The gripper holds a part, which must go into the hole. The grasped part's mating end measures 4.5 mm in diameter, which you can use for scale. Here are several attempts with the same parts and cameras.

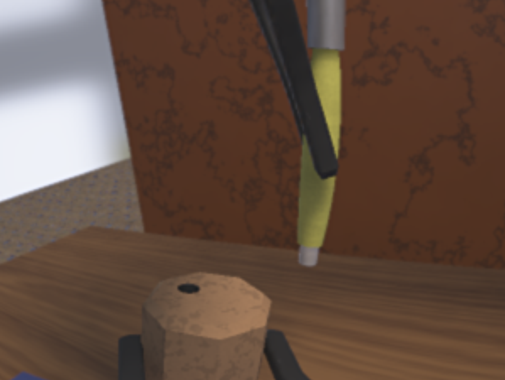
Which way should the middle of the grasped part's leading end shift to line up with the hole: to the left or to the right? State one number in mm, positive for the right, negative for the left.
-28.3

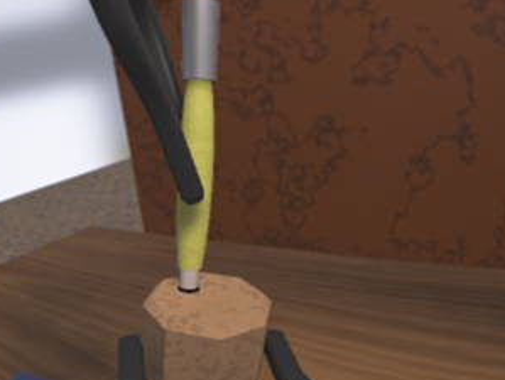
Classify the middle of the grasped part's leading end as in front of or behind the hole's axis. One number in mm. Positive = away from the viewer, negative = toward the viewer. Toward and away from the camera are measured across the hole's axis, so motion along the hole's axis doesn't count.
0.1
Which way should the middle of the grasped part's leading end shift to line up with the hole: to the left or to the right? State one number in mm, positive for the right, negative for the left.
0.2

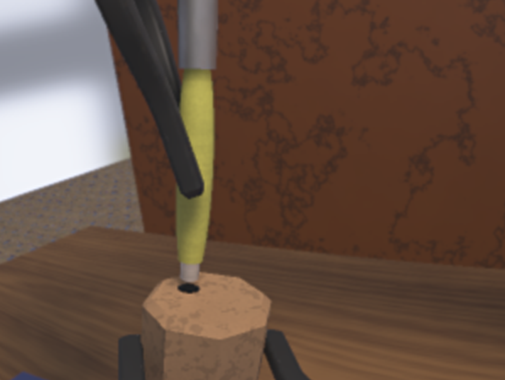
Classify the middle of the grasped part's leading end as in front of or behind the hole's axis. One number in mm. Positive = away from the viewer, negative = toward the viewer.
0.0
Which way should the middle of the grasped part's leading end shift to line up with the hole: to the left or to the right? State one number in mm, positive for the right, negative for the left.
0.0

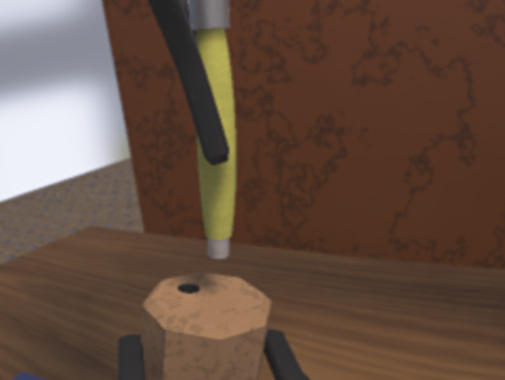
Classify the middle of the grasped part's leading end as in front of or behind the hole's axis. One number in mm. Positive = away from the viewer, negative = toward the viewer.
-4.6
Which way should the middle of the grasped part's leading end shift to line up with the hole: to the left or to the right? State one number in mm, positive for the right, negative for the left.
-6.5

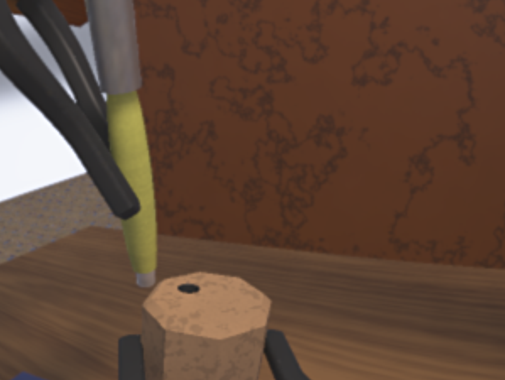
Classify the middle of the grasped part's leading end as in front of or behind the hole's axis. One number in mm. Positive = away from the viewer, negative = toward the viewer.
1.4
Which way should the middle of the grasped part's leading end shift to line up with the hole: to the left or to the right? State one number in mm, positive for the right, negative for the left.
10.6

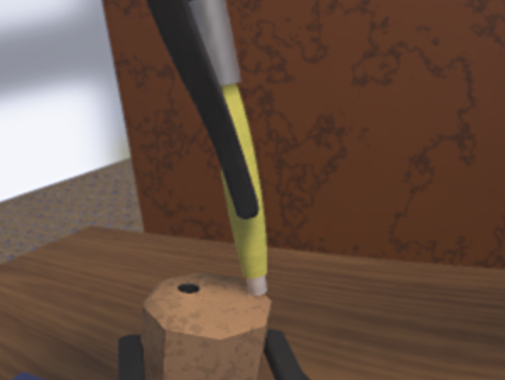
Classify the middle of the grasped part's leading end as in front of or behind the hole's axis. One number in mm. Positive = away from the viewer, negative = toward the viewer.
-0.2
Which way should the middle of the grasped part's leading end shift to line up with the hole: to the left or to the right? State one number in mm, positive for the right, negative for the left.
-16.9

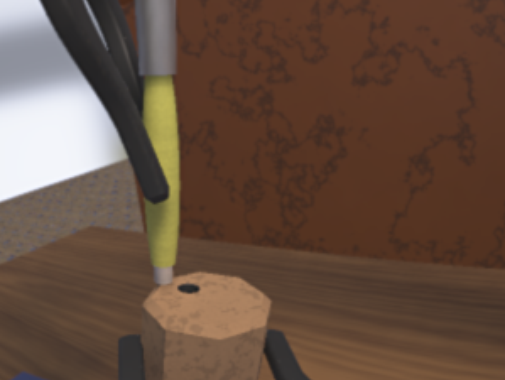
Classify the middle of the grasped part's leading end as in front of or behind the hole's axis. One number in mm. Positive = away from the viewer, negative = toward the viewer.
0.9
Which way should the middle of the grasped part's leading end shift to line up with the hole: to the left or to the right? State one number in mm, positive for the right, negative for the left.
6.3

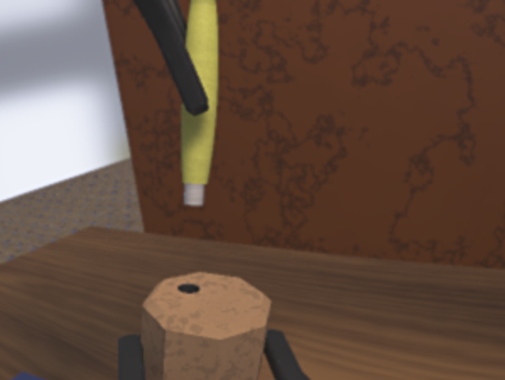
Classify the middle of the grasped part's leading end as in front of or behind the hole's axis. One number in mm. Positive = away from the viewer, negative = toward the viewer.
2.1
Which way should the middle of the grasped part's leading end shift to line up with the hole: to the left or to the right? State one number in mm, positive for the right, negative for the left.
0.0
